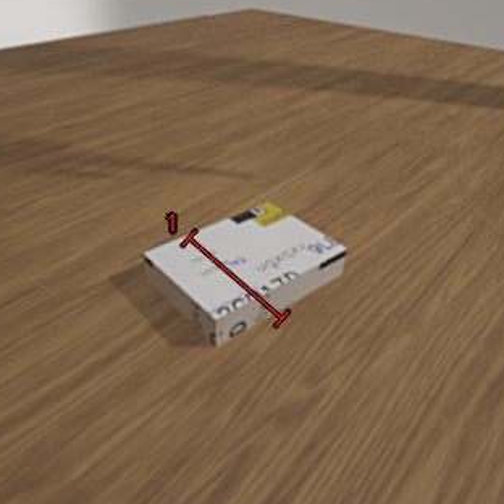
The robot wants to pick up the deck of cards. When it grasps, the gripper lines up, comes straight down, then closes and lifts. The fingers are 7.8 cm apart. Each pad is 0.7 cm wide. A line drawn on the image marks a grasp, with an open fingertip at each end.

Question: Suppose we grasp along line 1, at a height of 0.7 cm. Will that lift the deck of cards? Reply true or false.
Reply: true
